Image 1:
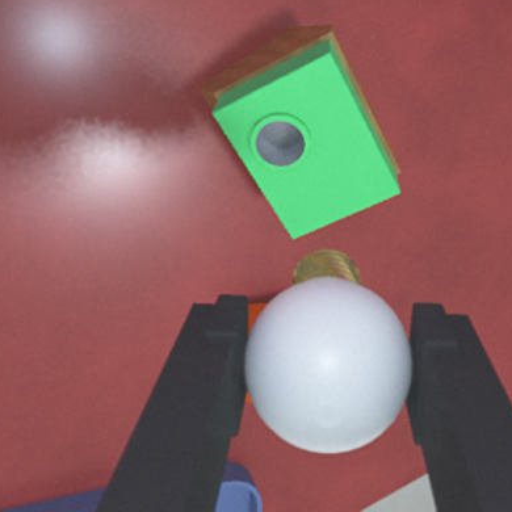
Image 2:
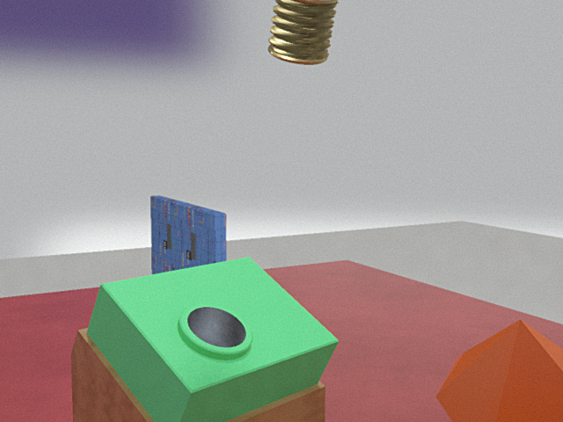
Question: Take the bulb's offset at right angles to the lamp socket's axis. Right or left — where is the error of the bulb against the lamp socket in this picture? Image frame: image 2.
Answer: Left
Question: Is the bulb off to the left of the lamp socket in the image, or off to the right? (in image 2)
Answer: It's off to the left.
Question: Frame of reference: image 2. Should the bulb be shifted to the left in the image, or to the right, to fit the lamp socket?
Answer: It should be shifted to the right.
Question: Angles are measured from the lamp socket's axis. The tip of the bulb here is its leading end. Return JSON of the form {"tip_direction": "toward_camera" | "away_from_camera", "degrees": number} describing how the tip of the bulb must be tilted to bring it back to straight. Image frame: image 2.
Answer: {"tip_direction": "toward_camera", "degrees": 5}
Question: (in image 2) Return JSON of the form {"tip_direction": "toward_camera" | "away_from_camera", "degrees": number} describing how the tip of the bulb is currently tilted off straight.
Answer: {"tip_direction": "away_from_camera", "degrees": 5}
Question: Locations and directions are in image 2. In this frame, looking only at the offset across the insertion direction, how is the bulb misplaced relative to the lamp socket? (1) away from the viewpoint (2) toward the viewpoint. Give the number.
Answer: 1
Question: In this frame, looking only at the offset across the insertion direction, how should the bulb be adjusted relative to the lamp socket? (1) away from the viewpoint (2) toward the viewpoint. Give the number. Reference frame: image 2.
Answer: 2
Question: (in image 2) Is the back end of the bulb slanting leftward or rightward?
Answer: It slants leftward.
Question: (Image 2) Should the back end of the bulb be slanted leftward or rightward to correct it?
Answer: It should be slanted rightward.
